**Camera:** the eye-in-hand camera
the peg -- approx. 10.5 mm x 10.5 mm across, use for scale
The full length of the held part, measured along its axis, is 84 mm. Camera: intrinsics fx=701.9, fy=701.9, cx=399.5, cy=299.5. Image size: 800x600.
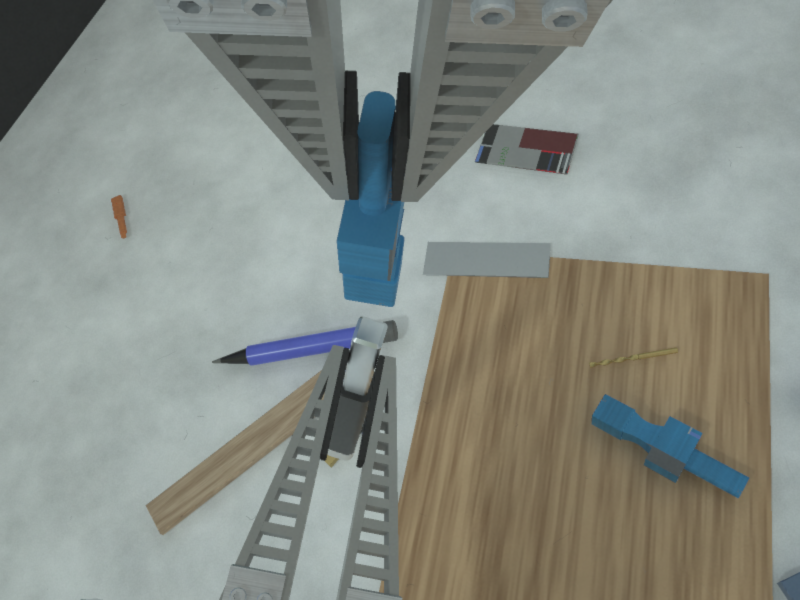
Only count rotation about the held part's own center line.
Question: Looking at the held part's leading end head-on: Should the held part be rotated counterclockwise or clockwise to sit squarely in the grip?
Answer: clockwise

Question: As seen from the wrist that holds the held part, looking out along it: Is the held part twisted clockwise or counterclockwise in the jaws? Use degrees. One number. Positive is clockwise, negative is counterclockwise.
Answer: 9
